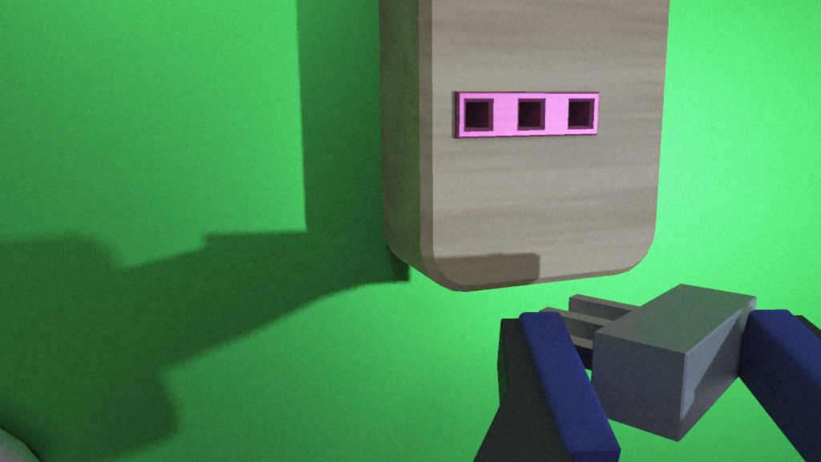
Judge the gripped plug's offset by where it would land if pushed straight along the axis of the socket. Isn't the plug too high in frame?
No

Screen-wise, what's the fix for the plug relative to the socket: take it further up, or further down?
Take it further up on the screen.

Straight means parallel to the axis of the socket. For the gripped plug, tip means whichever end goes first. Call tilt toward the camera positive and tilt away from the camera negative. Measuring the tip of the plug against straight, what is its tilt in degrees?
+27.7°

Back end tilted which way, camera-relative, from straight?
Away from the camera.
